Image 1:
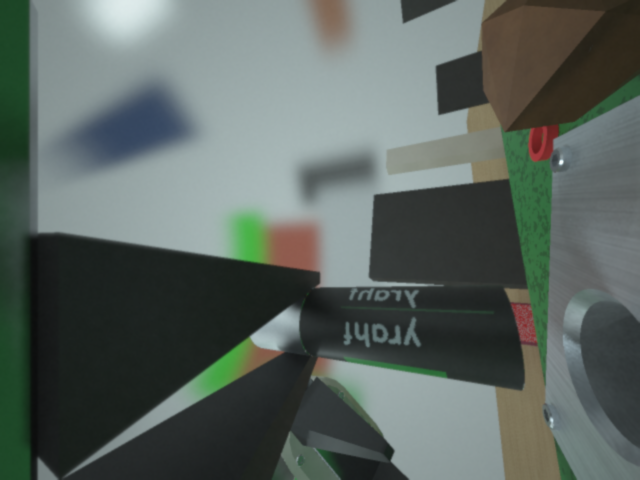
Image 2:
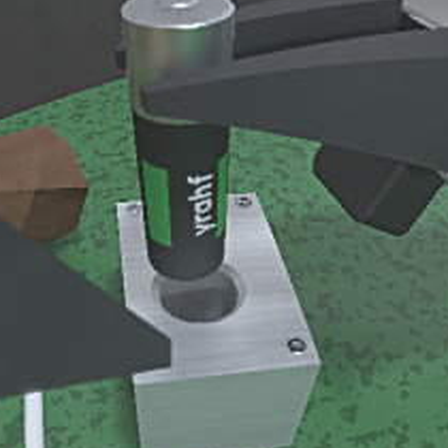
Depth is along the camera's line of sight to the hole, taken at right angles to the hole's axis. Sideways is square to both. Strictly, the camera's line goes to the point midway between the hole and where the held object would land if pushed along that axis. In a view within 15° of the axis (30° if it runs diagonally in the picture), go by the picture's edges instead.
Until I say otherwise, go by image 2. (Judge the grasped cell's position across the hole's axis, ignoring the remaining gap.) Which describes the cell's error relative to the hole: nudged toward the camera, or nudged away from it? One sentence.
It's nudged away from the camera.
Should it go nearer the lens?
Yes
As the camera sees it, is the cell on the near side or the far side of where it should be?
the far side
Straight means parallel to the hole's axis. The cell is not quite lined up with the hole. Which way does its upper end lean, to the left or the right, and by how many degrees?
To the left, 2°
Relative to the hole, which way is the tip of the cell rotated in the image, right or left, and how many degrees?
Right, 2 degrees
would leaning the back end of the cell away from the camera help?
yes
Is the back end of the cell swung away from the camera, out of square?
No
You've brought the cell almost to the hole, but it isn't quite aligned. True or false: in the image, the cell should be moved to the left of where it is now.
False
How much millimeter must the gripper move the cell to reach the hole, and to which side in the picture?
3.8 mm to the right
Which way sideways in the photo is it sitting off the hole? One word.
left
